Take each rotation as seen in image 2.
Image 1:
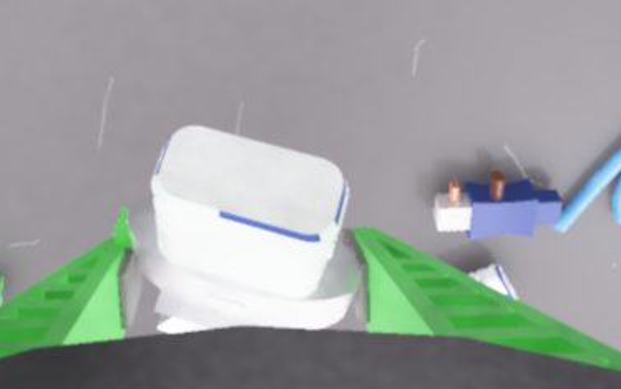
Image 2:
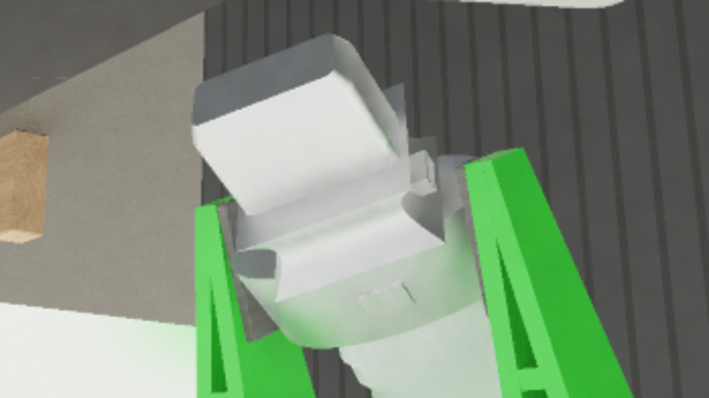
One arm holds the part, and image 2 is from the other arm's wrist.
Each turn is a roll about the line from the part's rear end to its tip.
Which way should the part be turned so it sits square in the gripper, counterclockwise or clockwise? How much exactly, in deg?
clockwise, 18°
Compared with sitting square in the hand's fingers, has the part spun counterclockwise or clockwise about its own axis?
counterclockwise
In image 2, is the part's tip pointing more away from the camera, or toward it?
toward
